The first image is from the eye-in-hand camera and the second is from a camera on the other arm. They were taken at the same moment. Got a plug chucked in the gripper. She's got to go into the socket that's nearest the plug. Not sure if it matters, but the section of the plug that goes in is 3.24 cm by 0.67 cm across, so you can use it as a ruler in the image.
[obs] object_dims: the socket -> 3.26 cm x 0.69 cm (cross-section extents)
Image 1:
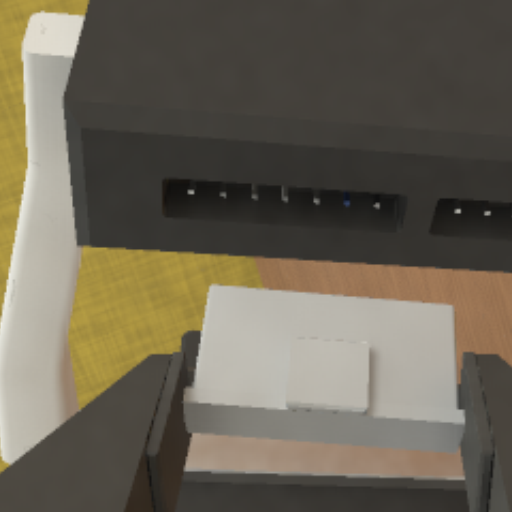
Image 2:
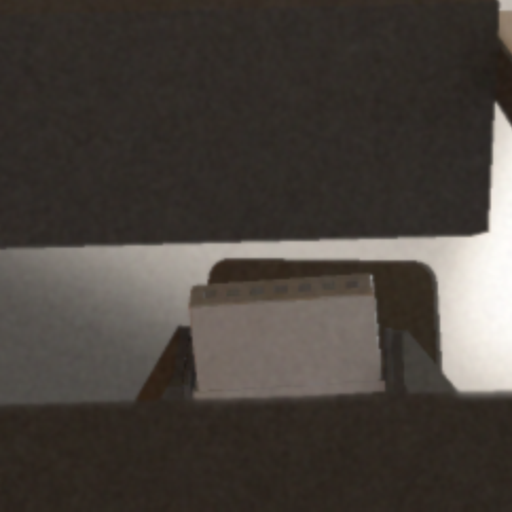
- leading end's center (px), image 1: (331, 308)
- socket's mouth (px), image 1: (285, 206)
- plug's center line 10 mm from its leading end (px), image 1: (327, 370)
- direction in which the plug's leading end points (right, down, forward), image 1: [0.04, -0.78, 0.62]
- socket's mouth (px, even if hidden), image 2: (315, 207)
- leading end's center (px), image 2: (280, 289)
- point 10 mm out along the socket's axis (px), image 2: (315, 255)
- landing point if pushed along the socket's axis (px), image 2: (280, 236)
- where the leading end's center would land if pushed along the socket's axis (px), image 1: (328, 253)

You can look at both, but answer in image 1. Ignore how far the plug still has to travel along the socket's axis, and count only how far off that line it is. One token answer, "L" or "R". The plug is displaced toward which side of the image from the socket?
R

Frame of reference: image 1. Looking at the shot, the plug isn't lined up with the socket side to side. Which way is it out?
Right

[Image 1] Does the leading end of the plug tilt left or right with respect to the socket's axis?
right

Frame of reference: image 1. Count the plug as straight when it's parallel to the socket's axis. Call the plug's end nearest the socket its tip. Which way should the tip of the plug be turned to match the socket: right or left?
Left

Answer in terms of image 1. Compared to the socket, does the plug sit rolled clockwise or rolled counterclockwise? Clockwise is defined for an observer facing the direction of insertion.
counterclockwise

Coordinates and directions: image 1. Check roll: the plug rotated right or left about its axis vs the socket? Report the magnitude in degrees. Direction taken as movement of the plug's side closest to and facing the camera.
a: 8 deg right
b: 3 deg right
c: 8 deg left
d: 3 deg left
d

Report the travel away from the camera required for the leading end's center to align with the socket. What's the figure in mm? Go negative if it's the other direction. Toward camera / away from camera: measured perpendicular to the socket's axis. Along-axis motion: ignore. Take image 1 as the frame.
-9.0

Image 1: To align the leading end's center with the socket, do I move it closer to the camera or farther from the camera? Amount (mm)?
9.0 mm closer

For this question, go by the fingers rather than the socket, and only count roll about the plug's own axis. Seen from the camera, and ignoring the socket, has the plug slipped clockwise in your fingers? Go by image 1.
Yes

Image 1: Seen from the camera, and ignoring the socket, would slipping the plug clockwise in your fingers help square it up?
No

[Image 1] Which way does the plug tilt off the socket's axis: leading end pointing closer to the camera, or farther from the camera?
closer

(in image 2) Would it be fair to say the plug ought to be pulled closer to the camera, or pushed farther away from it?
pushed
